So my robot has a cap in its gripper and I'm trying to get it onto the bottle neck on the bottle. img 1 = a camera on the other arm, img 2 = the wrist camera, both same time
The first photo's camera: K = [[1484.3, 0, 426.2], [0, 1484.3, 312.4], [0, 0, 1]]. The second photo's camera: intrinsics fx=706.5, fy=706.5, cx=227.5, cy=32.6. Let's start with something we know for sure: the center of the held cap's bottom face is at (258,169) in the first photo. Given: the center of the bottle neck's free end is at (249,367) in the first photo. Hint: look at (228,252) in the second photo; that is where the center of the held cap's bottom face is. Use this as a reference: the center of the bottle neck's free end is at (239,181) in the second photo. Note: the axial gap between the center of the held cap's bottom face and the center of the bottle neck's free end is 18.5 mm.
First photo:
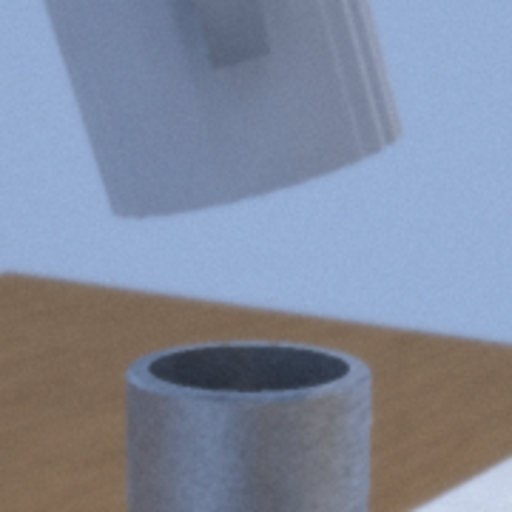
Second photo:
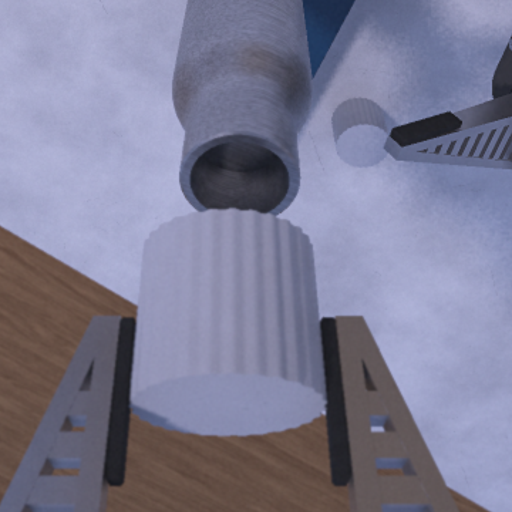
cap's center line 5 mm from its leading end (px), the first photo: (243,117)
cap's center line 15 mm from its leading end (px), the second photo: (228,345)
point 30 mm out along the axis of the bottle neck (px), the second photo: (235,313)
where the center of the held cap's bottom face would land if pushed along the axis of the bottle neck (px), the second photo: (231,178)
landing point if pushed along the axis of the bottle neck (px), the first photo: (257,363)
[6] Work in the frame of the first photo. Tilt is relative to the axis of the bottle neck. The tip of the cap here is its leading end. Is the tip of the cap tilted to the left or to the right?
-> The tip is tilted to the right.
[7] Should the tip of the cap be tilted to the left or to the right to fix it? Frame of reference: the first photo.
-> The tip should be tilted to the left.
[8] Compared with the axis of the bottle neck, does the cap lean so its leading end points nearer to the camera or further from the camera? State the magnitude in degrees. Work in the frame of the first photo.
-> 3.4 degrees further
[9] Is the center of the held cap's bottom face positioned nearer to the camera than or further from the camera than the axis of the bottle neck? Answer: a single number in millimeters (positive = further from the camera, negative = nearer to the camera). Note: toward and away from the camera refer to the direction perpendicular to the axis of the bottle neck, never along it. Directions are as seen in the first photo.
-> 2
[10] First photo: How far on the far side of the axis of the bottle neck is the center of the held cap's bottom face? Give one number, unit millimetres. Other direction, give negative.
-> 2
